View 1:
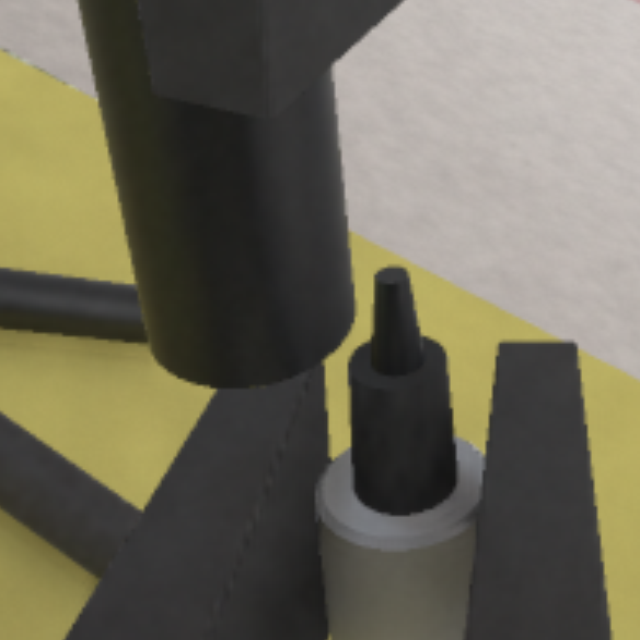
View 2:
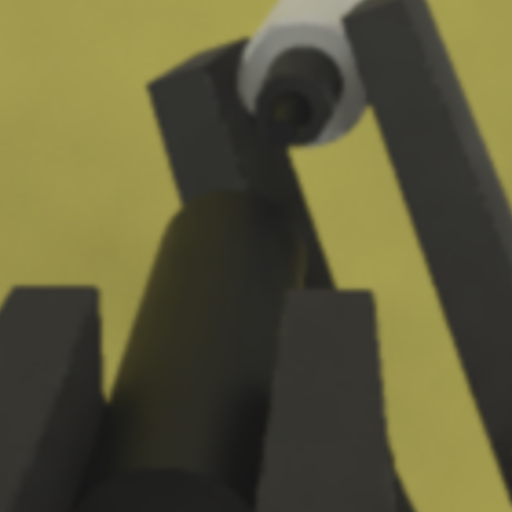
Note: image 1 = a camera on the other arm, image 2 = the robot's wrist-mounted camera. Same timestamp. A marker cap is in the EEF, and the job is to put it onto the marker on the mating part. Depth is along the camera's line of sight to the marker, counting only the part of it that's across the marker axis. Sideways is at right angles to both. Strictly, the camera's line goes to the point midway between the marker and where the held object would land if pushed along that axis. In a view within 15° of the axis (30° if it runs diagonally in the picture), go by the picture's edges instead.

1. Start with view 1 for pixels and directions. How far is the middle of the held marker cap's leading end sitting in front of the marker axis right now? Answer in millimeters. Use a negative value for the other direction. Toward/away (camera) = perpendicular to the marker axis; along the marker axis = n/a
7

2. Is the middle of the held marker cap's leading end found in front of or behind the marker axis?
In front

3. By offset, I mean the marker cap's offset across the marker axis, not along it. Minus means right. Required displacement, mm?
-9 mm

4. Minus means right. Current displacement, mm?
9 mm

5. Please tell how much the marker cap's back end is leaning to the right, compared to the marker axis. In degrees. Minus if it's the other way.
-1

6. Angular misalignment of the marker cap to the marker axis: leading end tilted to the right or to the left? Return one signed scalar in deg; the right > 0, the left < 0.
1

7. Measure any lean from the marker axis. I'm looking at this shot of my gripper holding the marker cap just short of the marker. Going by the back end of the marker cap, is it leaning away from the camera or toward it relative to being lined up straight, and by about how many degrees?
Toward the camera, 7°

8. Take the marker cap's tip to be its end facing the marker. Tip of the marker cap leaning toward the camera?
No
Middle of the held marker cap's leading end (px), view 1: (253, 321)
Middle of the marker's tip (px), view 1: (391, 274)
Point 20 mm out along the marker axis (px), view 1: (373, 6)
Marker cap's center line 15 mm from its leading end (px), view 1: (223, 121)
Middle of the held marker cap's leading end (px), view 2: (232, 255)
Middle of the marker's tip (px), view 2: (281, 132)
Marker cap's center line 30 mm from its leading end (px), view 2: (187, 458)
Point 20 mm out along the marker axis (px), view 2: (247, 205)
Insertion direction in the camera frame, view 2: [0.06, -0.16, 0.98]
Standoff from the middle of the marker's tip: 2 mm
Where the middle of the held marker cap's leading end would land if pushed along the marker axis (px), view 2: (236, 248)
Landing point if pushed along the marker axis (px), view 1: (256, 345)

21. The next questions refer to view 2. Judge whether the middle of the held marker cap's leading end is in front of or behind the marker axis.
Behind
